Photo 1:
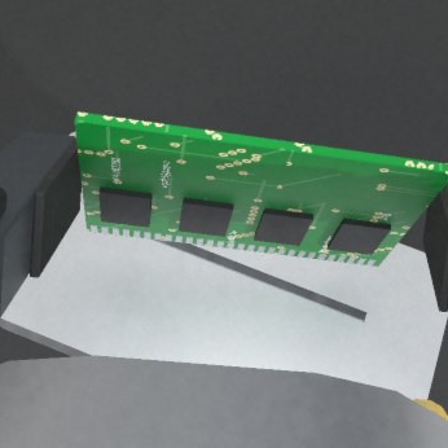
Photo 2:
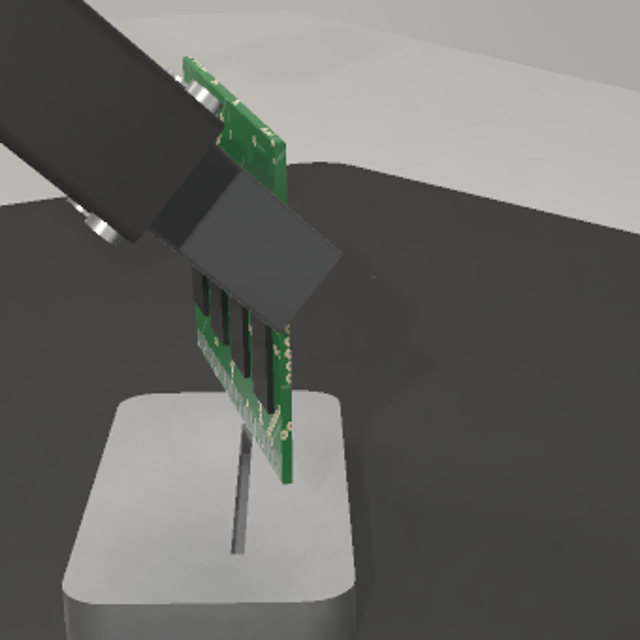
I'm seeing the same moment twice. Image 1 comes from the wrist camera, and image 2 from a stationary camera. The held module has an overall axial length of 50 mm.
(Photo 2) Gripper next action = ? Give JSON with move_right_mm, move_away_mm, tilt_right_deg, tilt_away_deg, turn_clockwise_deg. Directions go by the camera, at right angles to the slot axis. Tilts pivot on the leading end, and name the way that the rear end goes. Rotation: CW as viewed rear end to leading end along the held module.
{"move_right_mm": 0.0, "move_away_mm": 0.0, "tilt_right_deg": 0, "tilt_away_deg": 5, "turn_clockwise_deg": 16}

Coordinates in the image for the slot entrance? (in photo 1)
(235, 266)

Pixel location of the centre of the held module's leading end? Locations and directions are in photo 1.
(236, 245)

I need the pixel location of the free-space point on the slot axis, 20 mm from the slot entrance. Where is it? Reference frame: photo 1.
(237, 232)

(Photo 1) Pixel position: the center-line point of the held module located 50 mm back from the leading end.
(271, 143)

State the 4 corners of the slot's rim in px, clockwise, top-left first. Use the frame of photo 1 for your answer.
(113, 213), (365, 311), (362, 321), (108, 222)

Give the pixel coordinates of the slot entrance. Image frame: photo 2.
(243, 482)

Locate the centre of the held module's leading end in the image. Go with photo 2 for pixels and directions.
(240, 408)

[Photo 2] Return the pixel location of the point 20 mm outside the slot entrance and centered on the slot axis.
(239, 366)

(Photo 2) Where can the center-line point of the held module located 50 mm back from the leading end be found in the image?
(228, 95)

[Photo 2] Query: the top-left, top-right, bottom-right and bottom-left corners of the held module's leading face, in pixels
(198, 348), (207, 346), (291, 481), (281, 483)

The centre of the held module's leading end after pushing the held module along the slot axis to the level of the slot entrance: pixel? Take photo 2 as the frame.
(243, 482)

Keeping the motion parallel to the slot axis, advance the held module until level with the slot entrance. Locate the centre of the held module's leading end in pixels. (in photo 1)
(235, 266)
